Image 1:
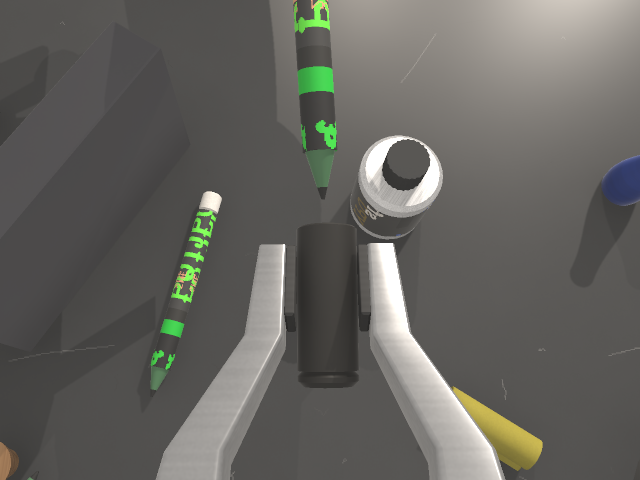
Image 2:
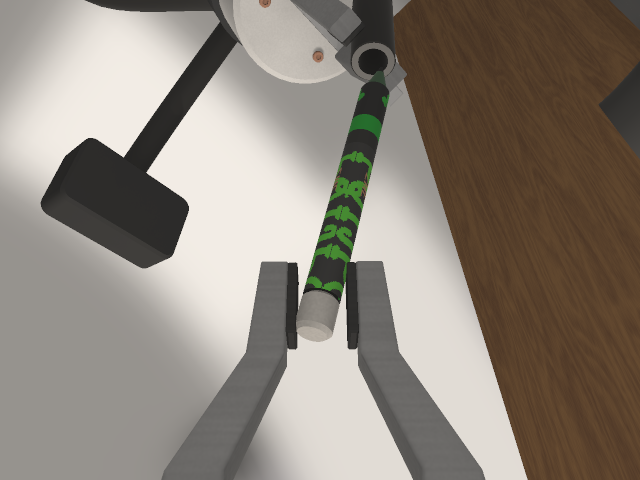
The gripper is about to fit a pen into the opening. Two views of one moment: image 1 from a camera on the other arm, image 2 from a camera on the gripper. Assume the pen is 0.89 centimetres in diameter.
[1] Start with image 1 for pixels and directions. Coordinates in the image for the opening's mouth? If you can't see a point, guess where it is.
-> (326, 227)
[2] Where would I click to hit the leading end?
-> (323, 199)
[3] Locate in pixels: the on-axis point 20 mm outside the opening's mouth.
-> (325, 149)
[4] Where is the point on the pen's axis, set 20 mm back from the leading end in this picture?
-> (318, 120)
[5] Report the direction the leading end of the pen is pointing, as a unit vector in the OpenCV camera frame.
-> [0.06, 1.00, 0.02]
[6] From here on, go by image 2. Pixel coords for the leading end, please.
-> (381, 68)
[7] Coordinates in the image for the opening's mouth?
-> (373, 61)
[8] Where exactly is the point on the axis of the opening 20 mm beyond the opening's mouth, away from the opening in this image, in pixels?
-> (373, 99)
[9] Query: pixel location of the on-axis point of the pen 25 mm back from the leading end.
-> (367, 122)
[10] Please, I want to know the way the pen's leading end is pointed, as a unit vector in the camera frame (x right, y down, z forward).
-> [0.22, -0.79, 0.57]
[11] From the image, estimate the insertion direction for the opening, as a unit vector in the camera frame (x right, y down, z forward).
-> [0.05, -0.76, 0.65]
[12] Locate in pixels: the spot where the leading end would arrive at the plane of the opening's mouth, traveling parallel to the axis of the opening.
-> (381, 53)
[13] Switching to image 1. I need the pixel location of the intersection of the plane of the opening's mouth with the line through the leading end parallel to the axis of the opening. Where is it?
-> (323, 230)
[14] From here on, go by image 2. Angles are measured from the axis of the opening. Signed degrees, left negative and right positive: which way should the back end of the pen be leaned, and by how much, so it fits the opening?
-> +10°
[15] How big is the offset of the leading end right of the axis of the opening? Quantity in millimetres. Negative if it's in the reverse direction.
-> +2.6
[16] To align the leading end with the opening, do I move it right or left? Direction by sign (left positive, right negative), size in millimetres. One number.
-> +2.6
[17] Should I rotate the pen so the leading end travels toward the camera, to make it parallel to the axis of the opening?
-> no
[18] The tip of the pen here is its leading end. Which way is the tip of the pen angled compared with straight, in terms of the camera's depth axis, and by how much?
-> Toward the camera, 4°
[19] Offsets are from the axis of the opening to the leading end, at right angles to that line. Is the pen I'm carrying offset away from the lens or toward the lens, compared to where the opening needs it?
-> It's offset toward the lens.
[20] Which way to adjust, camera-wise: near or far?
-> Far.
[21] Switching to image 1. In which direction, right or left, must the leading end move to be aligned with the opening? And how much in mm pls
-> 0.8 mm right
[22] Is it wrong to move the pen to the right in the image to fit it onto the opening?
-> No
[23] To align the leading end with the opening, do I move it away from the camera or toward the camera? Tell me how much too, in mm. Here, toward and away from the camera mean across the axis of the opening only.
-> 3.8 mm toward
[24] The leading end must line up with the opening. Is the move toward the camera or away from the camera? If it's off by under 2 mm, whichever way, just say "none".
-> toward
